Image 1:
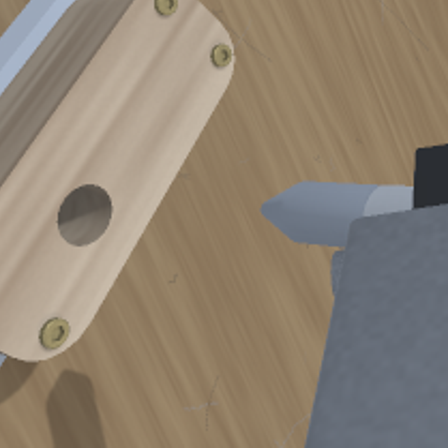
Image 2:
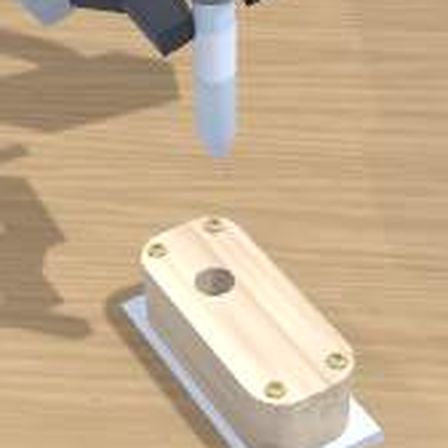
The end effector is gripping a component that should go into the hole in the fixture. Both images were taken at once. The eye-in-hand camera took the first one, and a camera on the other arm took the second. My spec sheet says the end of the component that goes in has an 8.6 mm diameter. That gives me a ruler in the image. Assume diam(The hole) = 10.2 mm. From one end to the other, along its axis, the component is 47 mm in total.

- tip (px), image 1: (266, 208)
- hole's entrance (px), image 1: (85, 215)
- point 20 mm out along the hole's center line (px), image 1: (158, 222)
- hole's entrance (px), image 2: (214, 281)
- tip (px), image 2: (217, 157)
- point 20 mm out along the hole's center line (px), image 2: (212, 221)
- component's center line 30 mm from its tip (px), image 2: (214, 40)
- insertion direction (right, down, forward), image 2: [0.11, 0.62, 0.78]
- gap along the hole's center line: 42 mm
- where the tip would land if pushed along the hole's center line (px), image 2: (221, 291)
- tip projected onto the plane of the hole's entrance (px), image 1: (99, 195)

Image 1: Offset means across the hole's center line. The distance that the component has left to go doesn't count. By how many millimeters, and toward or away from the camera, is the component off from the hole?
2 mm away from the camera.

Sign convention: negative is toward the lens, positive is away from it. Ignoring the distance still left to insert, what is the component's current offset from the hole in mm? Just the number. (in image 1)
2

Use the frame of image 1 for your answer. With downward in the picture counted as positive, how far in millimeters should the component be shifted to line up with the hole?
+3 mm

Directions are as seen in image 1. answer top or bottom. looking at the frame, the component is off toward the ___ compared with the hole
top

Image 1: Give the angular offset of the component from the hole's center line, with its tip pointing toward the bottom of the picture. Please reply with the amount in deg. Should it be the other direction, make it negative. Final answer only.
0.0
